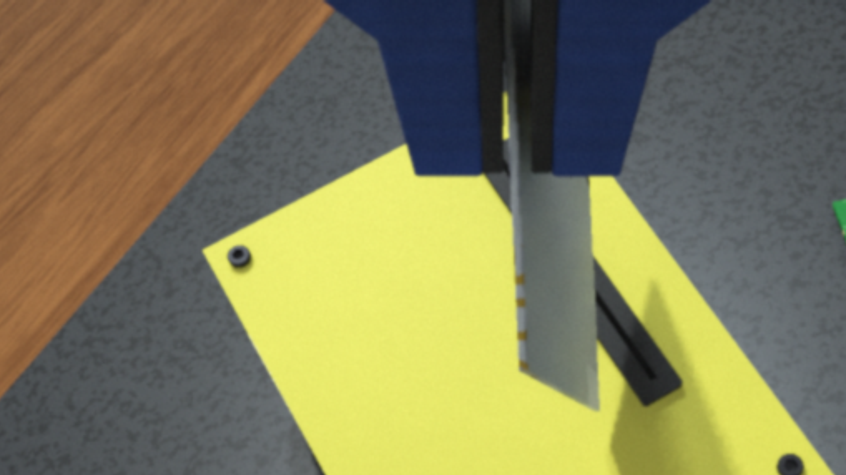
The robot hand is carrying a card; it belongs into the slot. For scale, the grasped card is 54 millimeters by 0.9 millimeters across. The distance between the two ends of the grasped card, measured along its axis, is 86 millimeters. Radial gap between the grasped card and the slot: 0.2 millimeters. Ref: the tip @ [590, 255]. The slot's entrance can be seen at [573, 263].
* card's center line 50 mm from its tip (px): [556, 180]
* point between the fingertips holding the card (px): [517, 110]
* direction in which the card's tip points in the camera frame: [0.15, 0.01, 0.99]
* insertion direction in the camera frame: [0.06, 0.34, 0.94]
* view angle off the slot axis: 30°
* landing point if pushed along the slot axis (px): [590, 288]
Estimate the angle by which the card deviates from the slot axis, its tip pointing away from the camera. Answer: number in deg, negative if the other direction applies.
20
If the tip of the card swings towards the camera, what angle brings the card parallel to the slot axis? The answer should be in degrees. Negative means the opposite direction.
20
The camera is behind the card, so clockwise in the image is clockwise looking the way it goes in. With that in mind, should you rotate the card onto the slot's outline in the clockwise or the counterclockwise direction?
Rotate it in the counterclockwise direction.
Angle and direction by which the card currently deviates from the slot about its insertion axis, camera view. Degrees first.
30° clockwise
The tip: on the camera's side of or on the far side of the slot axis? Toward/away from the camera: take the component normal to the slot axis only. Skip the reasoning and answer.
camera's side
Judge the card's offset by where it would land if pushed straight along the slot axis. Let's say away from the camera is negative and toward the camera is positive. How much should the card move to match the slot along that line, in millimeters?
-5 mm
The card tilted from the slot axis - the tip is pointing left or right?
right
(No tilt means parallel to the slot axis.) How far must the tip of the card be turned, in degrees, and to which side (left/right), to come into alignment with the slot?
5 degrees, left
